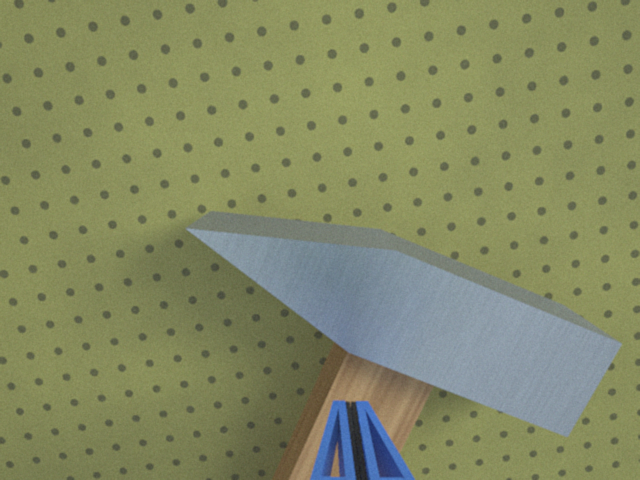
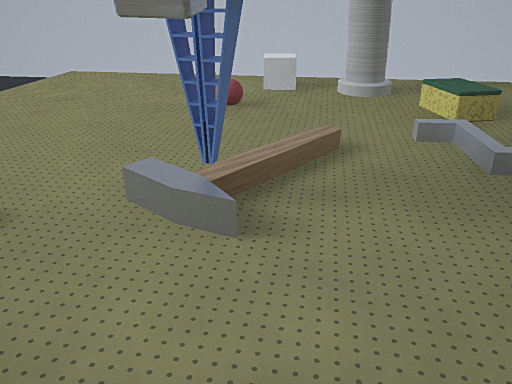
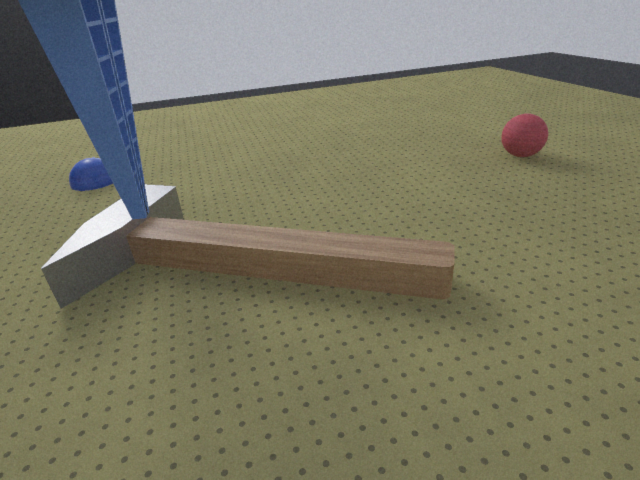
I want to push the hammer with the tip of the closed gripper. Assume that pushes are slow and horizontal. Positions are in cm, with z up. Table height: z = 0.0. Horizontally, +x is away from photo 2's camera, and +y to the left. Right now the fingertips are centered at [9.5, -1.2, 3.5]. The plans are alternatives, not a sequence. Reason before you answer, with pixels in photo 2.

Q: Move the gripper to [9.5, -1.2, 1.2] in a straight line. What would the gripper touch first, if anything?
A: Path of the gripper's tip: [210, 161] to [211, 189]
Height above the table: 3.5 cm to 1.2 cm
After 1.5 cm, a finger hits the hammer at [207, 180].
Answer: The hammer

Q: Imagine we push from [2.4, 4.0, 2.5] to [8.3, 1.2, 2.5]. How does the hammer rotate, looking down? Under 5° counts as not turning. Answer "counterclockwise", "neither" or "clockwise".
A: Center of mass: [186, 188]
Path: [117, 216] to [177, 180]
Looking along the push, its line passes 0.1 cm left of the center of mass.
That leaves almost no lever to turn it.
Answer: neither
